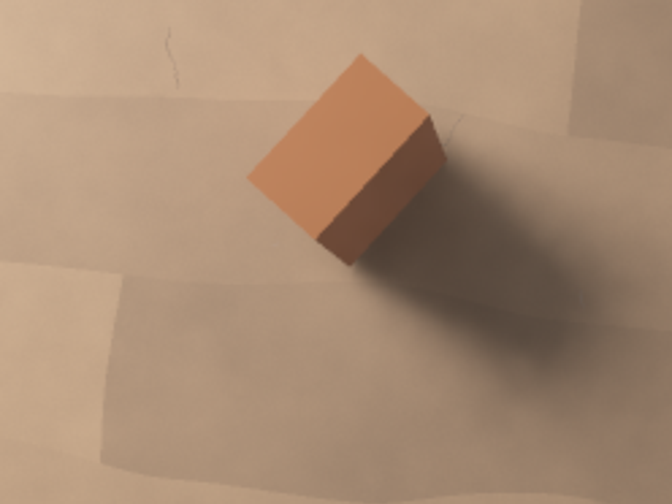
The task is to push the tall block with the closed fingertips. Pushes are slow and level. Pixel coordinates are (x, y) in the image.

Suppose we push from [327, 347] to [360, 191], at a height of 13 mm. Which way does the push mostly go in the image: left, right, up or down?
up

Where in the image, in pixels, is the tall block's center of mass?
[354, 168]

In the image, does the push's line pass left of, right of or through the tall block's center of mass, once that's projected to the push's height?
Through it

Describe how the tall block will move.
It slides along with almost no turn.
